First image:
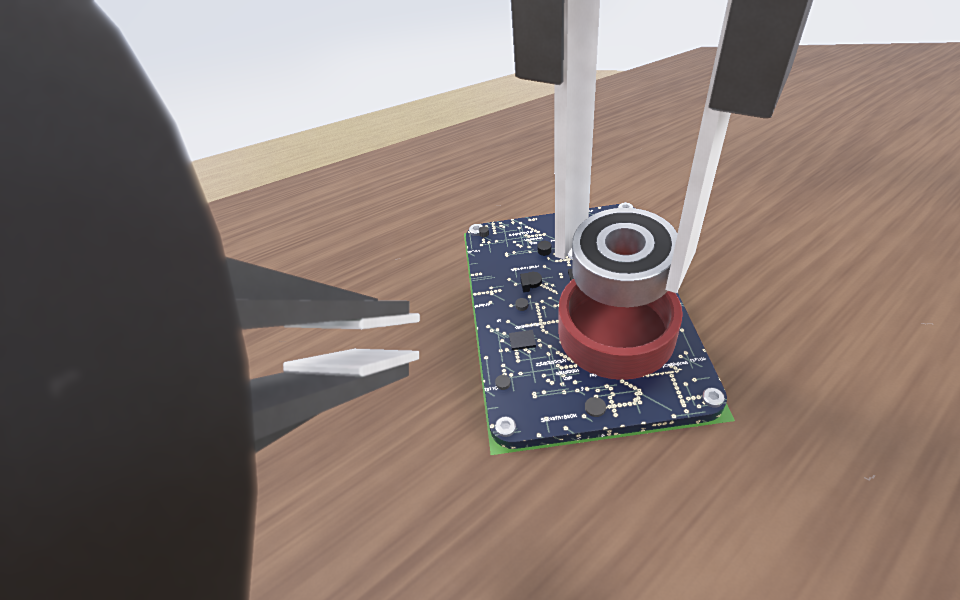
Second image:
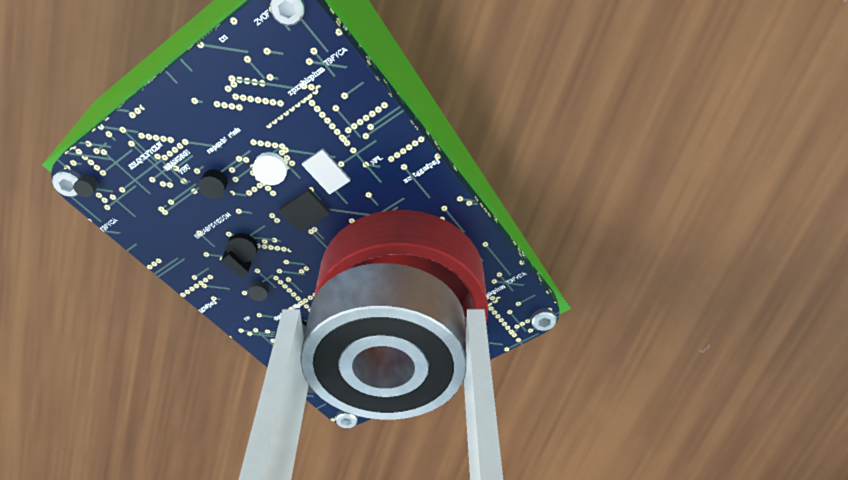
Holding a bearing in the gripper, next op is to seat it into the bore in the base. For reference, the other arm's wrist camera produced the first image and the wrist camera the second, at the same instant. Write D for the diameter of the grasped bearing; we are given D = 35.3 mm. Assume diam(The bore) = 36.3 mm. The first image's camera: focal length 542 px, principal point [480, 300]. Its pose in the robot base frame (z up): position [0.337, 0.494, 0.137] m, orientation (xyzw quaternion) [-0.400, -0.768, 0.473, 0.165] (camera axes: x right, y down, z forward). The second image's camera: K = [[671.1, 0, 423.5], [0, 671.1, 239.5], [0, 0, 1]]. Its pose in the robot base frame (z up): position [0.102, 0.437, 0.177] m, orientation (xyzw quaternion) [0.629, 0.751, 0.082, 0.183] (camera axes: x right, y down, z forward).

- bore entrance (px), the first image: [619, 306]
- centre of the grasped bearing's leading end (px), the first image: [622, 269]
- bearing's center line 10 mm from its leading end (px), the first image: [624, 248]
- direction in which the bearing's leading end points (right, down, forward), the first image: [0.13, 0.65, 0.75]
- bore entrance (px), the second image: [400, 315]
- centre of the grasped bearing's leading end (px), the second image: [387, 322]
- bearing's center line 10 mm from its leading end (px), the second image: [384, 355]
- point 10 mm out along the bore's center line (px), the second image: [399, 343]
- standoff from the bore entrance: 0.0111 m
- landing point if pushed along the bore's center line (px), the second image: [389, 291]
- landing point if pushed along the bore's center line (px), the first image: [619, 290]
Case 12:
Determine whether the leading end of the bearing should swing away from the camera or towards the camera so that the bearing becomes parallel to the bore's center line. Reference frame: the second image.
away
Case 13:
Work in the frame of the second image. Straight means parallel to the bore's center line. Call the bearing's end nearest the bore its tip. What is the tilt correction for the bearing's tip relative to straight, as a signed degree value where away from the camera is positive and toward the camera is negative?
+2°
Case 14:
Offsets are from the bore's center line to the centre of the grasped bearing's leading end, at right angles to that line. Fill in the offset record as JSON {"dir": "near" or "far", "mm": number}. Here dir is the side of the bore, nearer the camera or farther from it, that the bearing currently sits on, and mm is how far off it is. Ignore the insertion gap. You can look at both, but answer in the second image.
{"dir": "near", "mm": 7.3}
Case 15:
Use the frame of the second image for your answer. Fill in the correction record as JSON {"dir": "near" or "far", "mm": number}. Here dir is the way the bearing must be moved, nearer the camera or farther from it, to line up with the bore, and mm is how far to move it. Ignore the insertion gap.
{"dir": "far", "mm": 7.3}
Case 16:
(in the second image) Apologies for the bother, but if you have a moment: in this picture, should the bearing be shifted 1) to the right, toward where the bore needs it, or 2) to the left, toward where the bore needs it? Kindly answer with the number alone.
1
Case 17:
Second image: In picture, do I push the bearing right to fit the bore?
Yes
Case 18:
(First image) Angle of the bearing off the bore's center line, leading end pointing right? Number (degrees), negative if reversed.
+1
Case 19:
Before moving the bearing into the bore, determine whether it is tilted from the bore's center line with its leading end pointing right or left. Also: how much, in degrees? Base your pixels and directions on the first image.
right, 1°
